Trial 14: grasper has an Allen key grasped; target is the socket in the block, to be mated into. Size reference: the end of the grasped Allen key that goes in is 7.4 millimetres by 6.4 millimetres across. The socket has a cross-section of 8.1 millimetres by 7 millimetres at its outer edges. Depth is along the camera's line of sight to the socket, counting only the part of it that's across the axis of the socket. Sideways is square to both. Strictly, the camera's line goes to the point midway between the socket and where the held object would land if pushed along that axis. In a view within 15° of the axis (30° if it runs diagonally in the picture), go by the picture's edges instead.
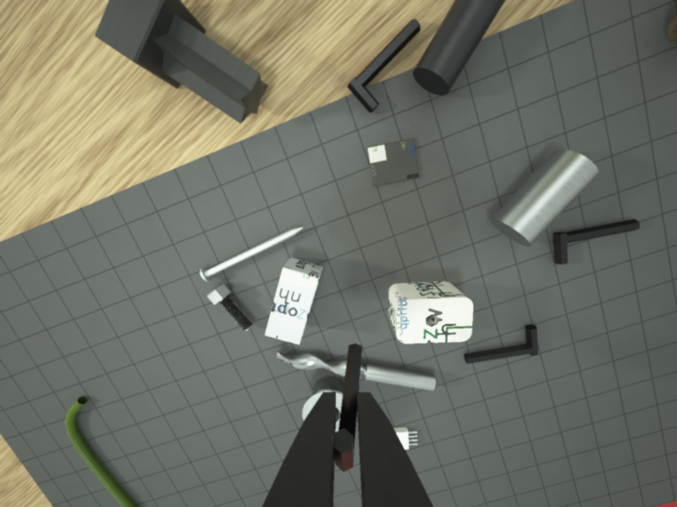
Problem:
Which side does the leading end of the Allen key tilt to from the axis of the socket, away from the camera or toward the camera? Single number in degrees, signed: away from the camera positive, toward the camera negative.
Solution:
-23
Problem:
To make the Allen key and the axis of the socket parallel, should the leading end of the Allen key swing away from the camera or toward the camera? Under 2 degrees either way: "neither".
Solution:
Away
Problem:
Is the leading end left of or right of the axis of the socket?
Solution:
Left
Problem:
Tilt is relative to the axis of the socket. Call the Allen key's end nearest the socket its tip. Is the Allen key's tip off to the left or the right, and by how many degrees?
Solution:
The right, 16°
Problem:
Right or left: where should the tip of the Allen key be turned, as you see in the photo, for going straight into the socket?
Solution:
left
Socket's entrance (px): (431, 320)
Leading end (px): (355, 347)
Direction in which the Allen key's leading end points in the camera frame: [0.13, -0.63, 0.77]
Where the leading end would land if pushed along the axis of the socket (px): (353, 321)
